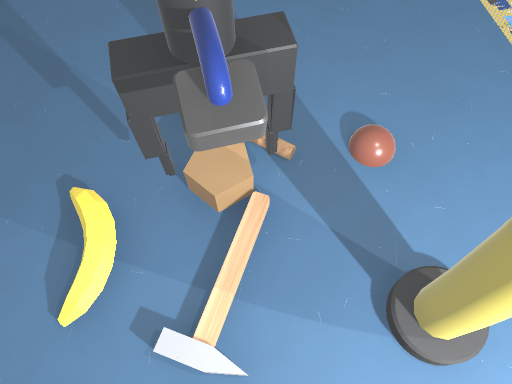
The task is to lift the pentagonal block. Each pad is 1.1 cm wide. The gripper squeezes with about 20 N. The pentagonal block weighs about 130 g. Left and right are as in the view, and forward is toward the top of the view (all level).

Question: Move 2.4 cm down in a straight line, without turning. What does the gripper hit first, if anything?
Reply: Nothing
